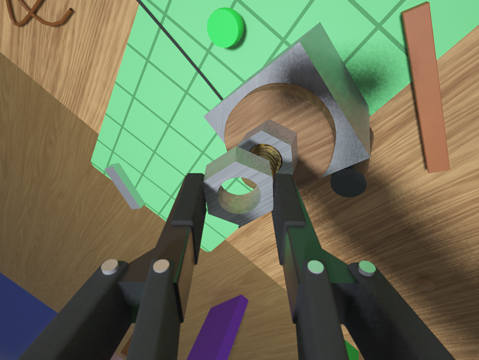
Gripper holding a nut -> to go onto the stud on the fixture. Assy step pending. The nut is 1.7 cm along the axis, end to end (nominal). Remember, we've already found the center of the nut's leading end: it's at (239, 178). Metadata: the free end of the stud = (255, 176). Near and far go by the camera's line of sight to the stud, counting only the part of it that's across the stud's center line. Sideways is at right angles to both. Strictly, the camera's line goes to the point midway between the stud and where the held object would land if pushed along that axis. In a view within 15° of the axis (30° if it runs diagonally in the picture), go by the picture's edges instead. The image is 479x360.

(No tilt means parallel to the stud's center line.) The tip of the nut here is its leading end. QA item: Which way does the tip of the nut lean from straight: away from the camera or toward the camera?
The tip leans 13° away from the camera.
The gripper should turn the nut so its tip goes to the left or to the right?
So the tip goes to the right.
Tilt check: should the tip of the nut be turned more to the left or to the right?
right
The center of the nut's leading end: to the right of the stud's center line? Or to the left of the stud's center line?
Left
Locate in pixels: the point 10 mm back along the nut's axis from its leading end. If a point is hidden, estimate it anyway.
(239, 188)
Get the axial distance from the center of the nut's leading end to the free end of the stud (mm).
7.3
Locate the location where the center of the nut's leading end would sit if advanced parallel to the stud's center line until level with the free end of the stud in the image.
(243, 170)
